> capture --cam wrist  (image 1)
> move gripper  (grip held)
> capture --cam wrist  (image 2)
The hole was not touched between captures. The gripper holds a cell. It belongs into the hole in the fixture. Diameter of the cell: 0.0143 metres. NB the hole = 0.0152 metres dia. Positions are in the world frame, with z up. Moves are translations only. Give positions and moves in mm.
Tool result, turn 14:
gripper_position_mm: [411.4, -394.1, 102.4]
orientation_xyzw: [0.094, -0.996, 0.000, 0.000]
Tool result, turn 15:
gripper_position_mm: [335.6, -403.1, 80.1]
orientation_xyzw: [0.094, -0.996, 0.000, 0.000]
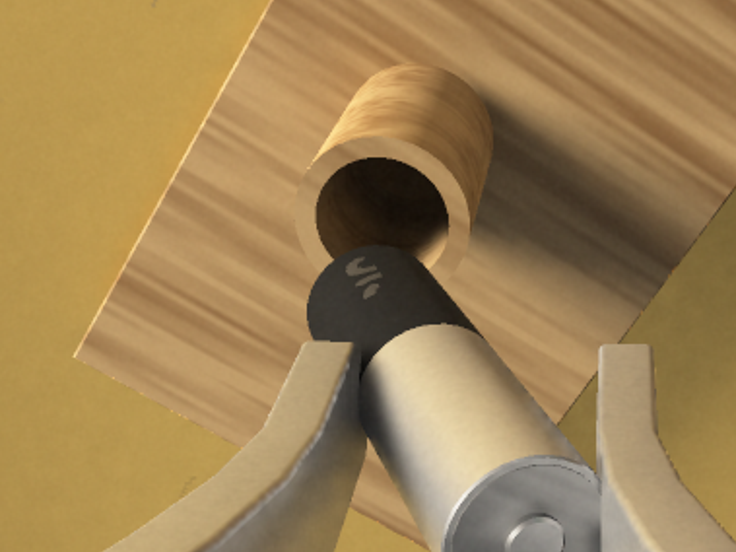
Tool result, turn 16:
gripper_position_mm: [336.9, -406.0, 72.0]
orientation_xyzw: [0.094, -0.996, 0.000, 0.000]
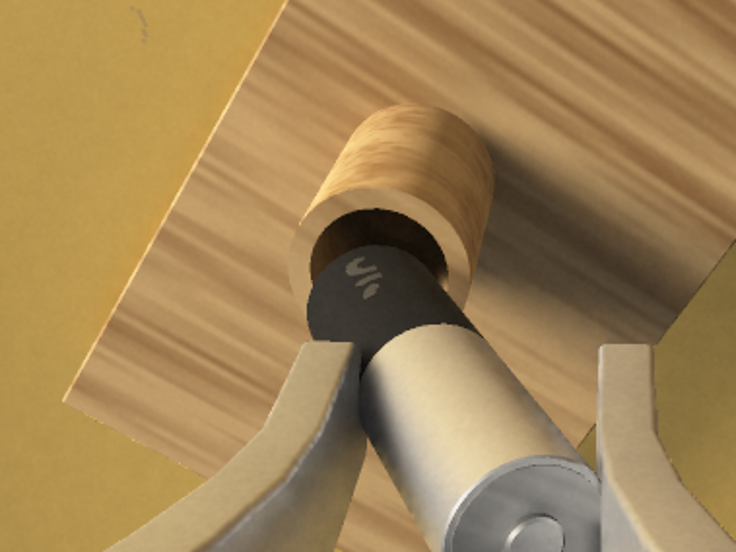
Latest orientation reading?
[0.094, -0.996, 0.000, 0.000]
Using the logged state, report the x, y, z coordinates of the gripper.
[336.9, -406.0, 72.0]
